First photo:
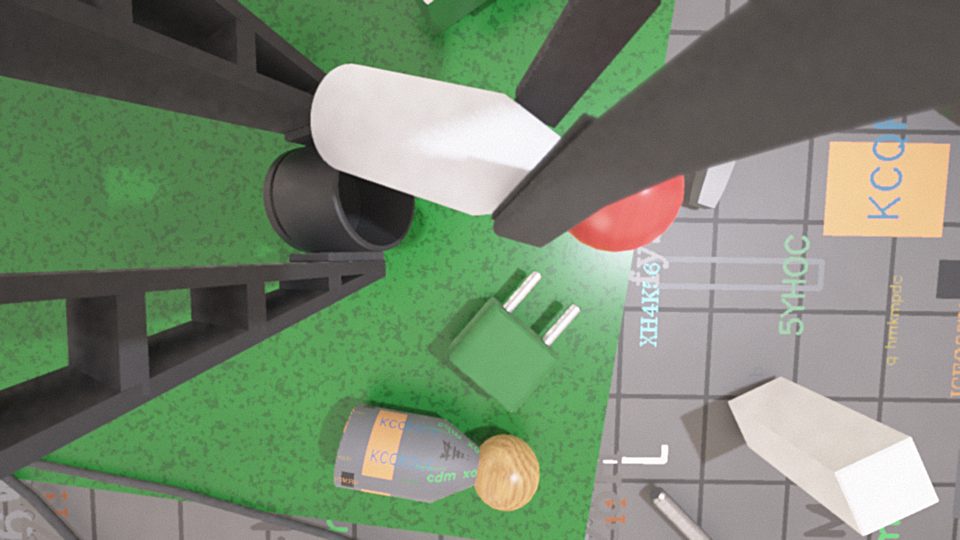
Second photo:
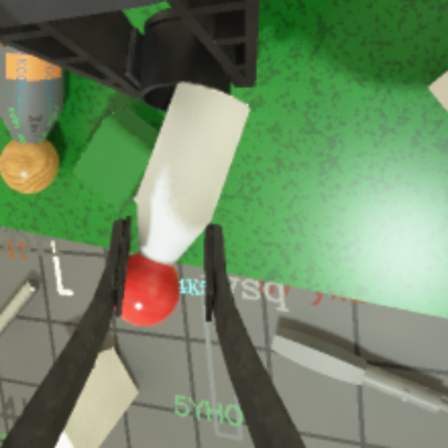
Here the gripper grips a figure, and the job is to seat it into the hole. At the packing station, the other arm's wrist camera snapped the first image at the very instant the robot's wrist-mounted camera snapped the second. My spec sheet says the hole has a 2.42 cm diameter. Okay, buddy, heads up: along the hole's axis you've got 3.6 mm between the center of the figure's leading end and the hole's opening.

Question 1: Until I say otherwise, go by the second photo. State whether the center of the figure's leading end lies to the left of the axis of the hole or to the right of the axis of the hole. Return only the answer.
right
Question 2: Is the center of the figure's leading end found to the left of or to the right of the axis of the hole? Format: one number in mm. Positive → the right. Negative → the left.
8.0
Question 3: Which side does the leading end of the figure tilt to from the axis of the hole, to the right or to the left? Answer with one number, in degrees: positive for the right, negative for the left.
18
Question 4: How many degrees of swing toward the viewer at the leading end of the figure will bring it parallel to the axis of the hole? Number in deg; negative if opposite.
-11
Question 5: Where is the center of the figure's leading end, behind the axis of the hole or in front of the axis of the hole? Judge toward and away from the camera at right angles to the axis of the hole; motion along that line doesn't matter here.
in front
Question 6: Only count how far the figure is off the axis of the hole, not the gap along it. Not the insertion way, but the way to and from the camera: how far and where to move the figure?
15.2 mm farther from the camera
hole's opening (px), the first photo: (379, 193)
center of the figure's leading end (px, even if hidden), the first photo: (351, 119)
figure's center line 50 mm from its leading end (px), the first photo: (596, 186)
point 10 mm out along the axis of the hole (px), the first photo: (414, 188)
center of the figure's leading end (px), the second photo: (214, 95)
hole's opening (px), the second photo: (184, 100)
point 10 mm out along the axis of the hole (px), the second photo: (183, 133)
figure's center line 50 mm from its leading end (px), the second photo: (148, 277)
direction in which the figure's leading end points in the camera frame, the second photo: [0.34, -0.93, 0.12]
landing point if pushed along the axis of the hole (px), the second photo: (214, 82)
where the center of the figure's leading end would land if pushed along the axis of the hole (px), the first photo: (338, 123)
